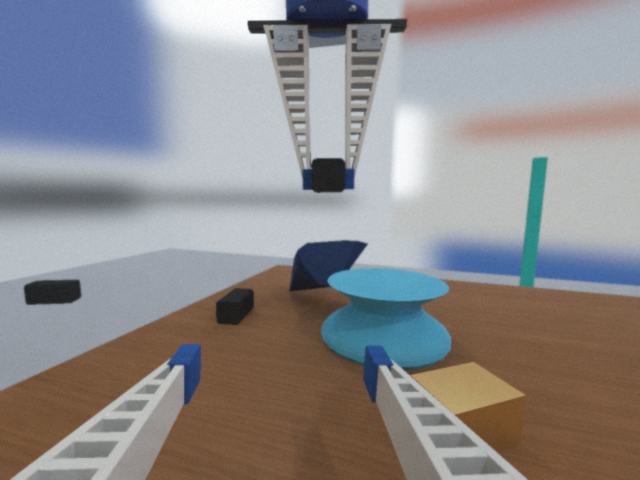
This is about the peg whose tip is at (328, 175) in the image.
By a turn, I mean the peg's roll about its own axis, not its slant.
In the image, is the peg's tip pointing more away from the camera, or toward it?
toward
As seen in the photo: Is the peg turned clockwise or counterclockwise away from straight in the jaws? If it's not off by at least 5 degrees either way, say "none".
none
